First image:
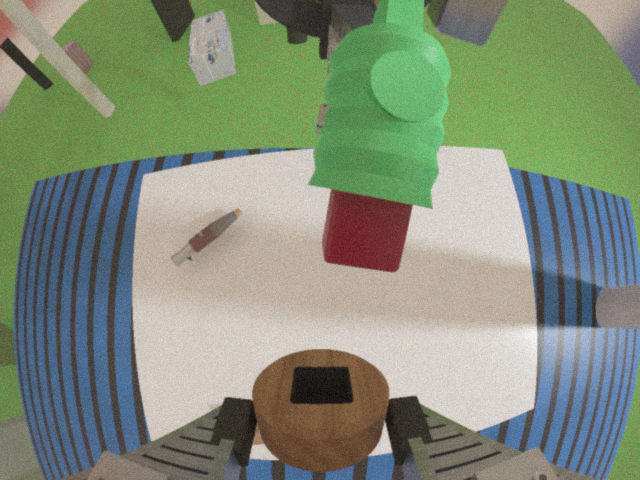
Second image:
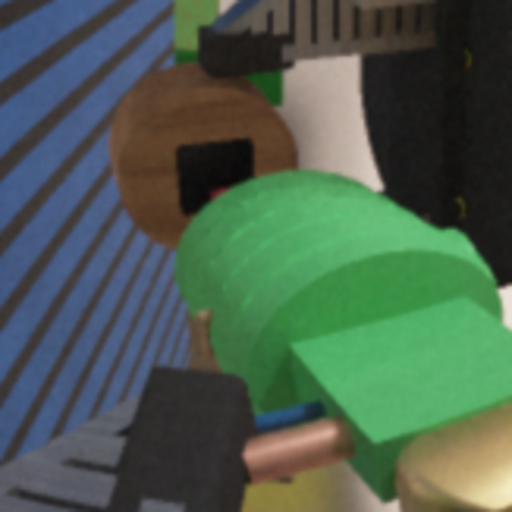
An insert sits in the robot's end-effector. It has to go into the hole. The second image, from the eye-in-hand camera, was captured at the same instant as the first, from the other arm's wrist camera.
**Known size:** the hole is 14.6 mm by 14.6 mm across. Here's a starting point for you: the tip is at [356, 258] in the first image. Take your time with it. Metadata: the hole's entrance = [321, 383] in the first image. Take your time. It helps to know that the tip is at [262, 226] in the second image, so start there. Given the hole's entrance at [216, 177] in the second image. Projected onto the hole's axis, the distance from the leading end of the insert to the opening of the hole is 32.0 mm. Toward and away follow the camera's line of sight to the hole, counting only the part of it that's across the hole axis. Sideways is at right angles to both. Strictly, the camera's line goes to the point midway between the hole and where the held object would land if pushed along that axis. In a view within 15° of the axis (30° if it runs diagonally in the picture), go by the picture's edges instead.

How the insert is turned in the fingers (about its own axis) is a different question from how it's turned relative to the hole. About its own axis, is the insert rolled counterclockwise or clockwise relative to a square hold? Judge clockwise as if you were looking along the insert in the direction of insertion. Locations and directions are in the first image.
counterclockwise
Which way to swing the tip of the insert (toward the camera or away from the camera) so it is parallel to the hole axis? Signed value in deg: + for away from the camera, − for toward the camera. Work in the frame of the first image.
-1
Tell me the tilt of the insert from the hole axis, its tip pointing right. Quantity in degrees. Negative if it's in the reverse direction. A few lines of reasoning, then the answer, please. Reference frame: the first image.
Tip at [356, 258]
50 mm back along its center line: [393, 31]
If it were straight, that would be at [353, 27]
The difference has a component of 39.4 px right
At about 4.63 px/mm, that's 39.4 / 4.63 = 8.5 mm
Its tail end leans asin(8.5 / 50) = 10° that way, so its tip points left
=> -10
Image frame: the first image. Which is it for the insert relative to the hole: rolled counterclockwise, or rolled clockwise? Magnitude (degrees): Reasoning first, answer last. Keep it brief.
Across its tip, its midline runs from [323, 253] to [387, 262]
Matched to the hole, that would run from [323, 252] to [387, 263]
So it's rolled about 1° counterclockwise
=> counterclockwise, 1 deg
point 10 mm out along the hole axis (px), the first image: [321, 351]
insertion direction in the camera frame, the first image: [0.00, 0.98, 0.19]
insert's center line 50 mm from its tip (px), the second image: [421, 384]
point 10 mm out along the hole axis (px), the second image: [230, 201]
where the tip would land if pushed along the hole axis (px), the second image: [212, 141]
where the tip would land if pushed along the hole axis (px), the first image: [350, 382]
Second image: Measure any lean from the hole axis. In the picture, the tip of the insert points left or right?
left
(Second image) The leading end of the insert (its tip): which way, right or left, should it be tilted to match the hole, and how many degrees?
Right, 5°
